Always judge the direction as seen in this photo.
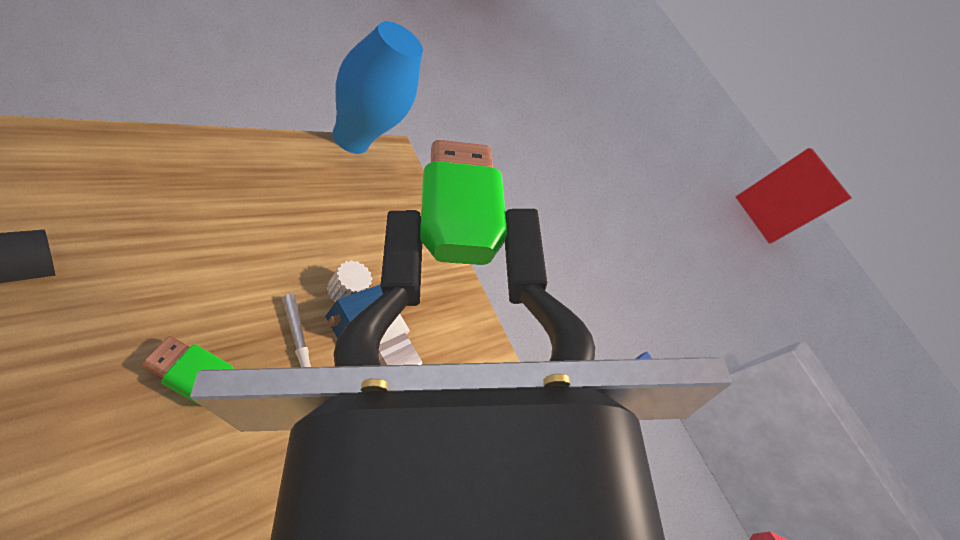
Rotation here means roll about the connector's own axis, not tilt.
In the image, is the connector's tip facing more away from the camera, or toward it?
away
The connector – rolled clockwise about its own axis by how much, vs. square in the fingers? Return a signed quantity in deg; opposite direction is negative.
10
